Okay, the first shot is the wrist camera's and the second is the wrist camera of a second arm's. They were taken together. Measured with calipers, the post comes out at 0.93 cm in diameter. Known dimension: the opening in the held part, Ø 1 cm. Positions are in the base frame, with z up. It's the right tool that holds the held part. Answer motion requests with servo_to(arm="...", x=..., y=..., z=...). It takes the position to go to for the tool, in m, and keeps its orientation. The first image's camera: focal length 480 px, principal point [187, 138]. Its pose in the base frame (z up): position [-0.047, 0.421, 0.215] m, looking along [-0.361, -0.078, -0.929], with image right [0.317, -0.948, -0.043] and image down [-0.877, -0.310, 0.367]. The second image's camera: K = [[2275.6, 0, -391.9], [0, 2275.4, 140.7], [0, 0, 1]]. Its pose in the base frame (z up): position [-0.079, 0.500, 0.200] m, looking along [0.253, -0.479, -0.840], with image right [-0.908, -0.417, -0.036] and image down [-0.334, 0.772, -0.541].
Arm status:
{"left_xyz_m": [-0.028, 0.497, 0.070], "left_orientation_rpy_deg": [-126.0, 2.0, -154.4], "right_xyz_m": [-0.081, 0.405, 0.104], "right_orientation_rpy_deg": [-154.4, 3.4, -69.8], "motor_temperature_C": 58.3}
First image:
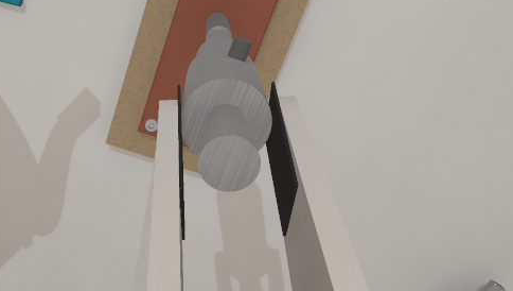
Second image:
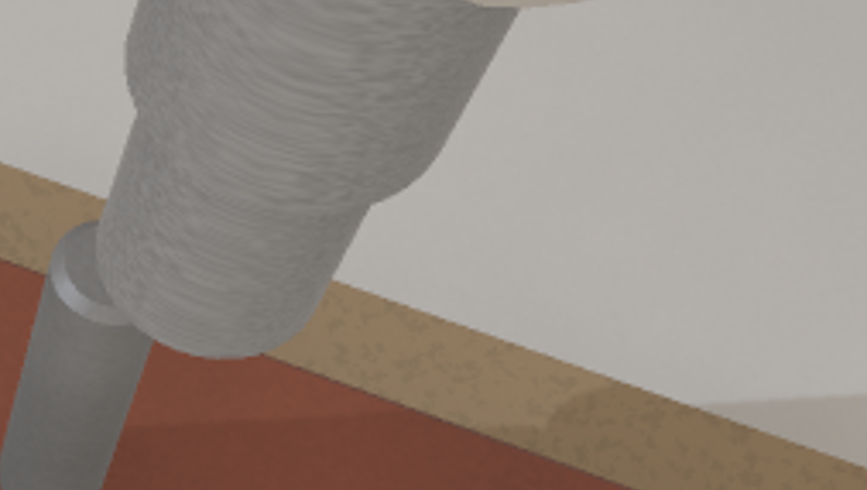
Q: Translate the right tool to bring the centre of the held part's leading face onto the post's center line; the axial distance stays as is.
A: servo_to(arm="right", x=-0.075, y=0.408, z=0.104)
